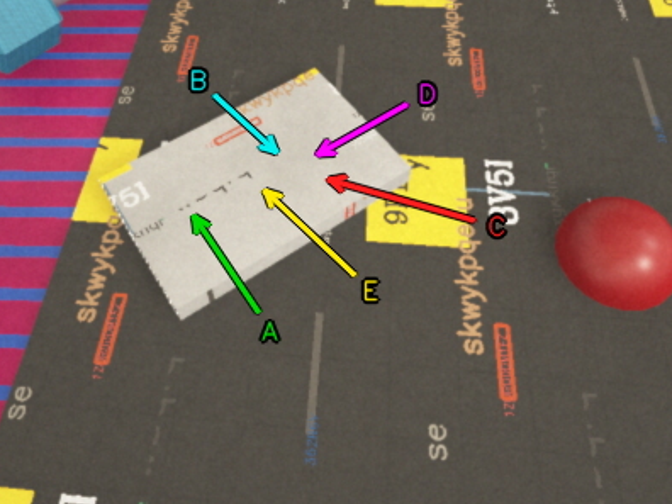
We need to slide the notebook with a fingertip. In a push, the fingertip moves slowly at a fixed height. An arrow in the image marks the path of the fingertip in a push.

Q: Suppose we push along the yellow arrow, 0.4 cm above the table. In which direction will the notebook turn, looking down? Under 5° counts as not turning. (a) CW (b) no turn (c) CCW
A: b
